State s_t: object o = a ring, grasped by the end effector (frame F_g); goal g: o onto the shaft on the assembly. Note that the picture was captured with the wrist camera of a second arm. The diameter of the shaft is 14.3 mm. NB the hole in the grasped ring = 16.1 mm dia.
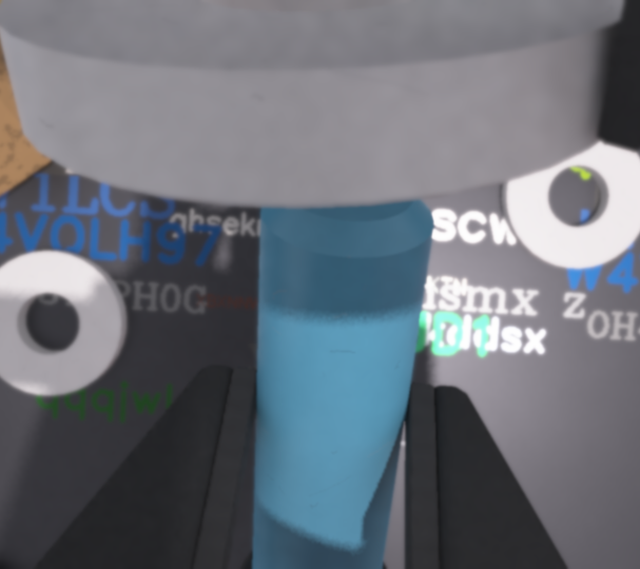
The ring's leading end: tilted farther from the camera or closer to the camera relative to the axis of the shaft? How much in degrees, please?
1 deg closer
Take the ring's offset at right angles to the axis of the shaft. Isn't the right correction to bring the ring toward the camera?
No
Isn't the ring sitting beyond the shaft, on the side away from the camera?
No
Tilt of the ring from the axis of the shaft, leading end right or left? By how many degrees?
6 deg right
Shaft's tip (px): (349, 191)
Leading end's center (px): (325, 84)
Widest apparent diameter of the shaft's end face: 127 px
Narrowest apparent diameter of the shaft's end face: 55 px
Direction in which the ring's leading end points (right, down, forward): [0.03, 0.86, 0.51]
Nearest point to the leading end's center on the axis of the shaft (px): (362, 50)
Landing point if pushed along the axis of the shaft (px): (315, 238)
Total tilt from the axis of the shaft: 6 deg
